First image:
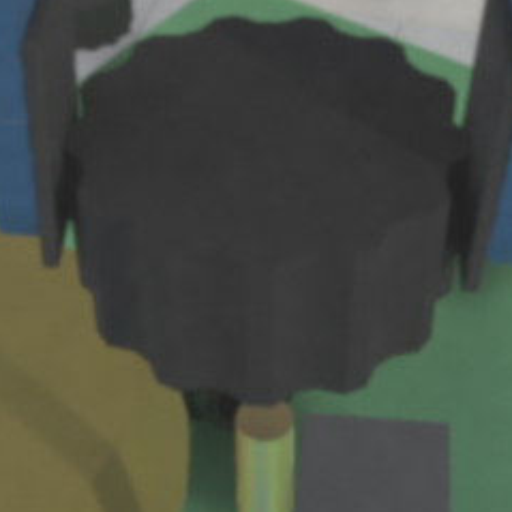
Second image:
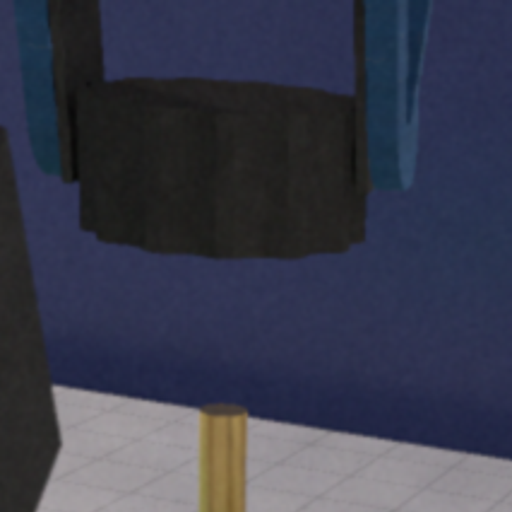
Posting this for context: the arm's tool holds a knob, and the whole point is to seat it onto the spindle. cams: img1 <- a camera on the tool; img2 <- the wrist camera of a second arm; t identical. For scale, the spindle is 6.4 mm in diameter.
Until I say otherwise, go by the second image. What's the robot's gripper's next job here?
It's lined up and straight, so push it straight on.
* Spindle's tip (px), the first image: [265, 419]
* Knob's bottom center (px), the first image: [265, 265]
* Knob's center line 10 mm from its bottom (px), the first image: [265, 186]
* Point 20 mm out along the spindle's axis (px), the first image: [264, 290]
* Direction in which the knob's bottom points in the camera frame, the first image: [0.01, 0.71, 0.71]
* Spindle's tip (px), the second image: [223, 410]
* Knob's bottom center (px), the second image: [224, 231]
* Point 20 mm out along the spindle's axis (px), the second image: [224, 258]
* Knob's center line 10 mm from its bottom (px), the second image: [224, 151]
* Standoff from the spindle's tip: 23.4 mm
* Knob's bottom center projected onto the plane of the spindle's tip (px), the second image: [222, 410]
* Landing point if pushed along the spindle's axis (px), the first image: [265, 419]
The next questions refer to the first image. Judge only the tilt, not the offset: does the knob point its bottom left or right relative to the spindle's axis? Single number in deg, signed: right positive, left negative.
0
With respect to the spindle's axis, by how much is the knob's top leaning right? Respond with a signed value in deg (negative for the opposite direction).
0
